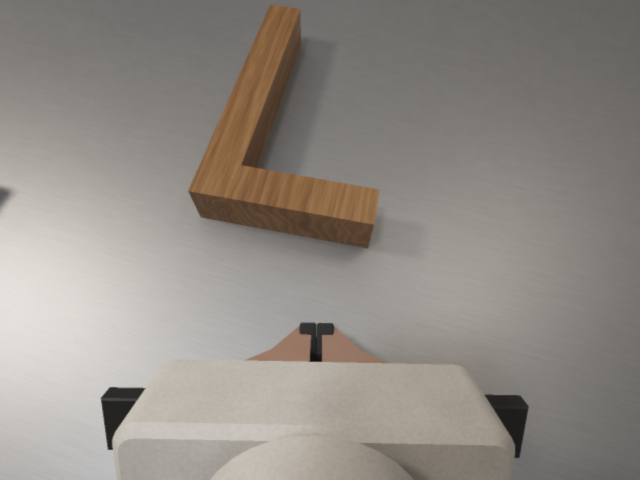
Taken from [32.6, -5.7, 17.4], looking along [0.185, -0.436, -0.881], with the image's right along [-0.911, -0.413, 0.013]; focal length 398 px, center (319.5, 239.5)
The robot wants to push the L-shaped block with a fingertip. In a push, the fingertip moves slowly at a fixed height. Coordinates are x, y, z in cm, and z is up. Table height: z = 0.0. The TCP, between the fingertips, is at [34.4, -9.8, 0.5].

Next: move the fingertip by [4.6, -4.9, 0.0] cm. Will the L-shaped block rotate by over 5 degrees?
No.

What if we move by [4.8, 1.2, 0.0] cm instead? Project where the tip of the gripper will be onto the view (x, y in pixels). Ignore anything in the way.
[206, 312]

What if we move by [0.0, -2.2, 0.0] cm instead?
[336, 290]

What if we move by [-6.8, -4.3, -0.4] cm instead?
[493, 312]

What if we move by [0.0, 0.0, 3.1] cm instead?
[317, 310]

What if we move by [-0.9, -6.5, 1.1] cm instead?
[391, 209]
